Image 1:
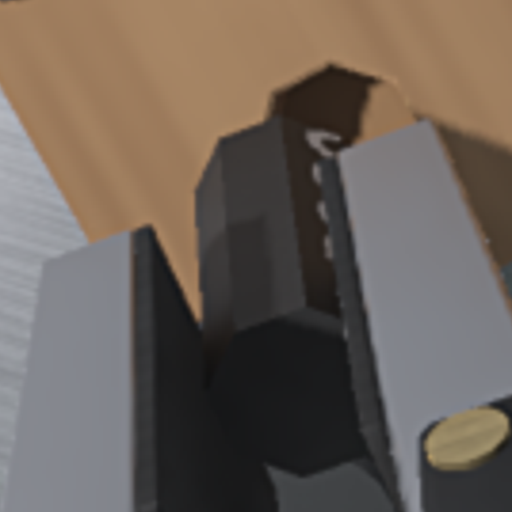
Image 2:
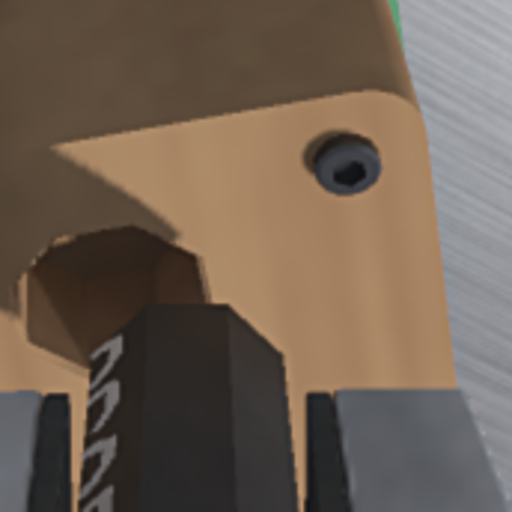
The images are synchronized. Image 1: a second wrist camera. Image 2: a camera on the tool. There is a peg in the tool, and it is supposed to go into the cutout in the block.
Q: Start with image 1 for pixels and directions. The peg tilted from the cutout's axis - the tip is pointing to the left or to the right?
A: Left
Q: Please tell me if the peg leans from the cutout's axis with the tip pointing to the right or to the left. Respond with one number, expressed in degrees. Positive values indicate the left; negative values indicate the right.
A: 11
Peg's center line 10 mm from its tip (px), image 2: [188, 476]
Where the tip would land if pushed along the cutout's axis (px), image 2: [176, 294]
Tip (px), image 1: [278, 191]
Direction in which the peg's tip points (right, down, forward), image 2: [0.00, -0.21, 0.98]
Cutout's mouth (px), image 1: [341, 147]
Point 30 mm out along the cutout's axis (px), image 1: [292, 226]
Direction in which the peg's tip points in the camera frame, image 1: [0.03, -0.32, 0.95]
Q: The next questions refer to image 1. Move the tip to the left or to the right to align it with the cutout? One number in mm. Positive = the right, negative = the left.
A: 3.9
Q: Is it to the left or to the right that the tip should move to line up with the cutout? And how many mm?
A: 3.9 mm right
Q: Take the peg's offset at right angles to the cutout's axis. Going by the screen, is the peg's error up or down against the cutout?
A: The error is down on the screen.
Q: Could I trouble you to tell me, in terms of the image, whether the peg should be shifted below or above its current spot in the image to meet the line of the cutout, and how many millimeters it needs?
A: Above, 2.1 mm
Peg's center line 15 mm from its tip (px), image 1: [290, 285]
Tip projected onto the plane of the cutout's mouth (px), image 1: [293, 170]
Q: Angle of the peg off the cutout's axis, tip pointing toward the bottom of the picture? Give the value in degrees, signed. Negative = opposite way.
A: -15
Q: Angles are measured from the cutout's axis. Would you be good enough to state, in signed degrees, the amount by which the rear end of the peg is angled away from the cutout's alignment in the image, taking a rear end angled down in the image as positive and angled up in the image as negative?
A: +15°
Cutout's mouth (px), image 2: [111, 303]
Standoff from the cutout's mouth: 8.7 mm
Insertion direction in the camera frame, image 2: [-0.09, -0.50, 0.86]
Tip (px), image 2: [187, 391]
